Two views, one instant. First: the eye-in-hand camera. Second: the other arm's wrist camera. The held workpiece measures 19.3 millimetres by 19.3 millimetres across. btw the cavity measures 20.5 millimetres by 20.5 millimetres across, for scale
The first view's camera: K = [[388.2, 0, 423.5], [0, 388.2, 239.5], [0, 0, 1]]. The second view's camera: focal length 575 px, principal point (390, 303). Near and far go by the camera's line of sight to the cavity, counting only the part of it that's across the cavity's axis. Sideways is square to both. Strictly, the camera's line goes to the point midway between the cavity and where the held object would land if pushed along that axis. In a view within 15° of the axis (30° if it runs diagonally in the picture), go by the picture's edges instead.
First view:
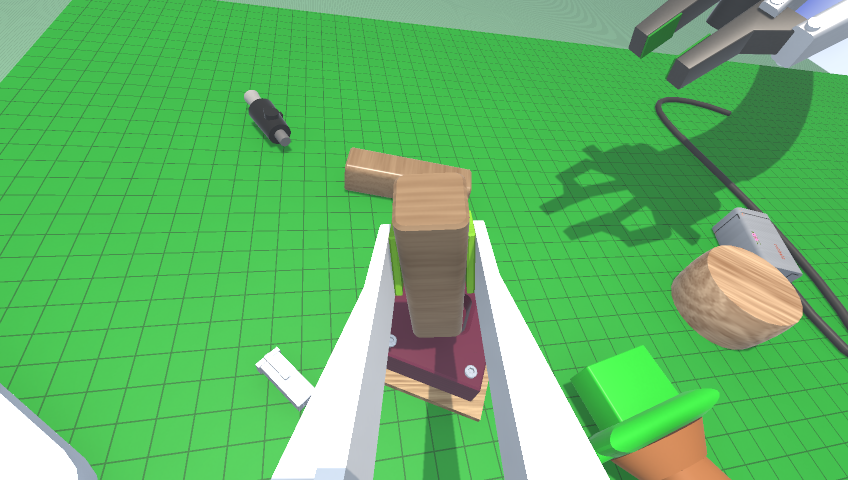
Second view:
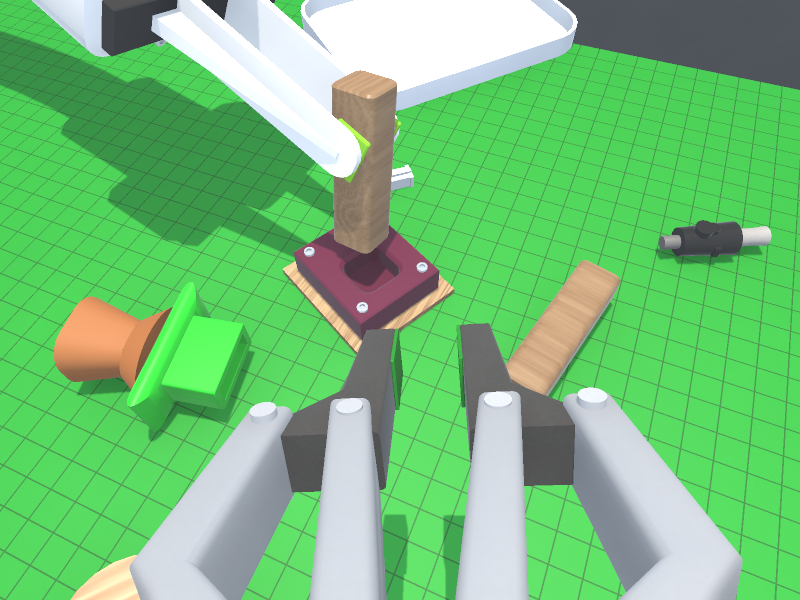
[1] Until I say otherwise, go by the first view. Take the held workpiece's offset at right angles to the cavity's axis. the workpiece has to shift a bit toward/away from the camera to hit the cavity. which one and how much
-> away, 11.0 mm
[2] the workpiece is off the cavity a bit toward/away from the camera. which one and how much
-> toward, 11.0 mm
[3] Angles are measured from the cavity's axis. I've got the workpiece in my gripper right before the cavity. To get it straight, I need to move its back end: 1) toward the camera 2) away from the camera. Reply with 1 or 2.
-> 2
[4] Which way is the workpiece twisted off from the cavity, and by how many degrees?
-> Counterclockwise, 18°
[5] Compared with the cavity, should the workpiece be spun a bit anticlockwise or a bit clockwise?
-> clockwise
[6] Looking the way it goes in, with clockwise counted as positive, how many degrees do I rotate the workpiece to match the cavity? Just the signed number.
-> +18
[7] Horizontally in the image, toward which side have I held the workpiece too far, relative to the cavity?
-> The left.
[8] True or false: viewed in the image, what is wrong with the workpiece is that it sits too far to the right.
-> False
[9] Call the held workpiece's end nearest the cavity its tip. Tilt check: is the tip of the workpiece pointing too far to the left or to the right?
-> right
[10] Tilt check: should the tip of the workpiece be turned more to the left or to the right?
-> left
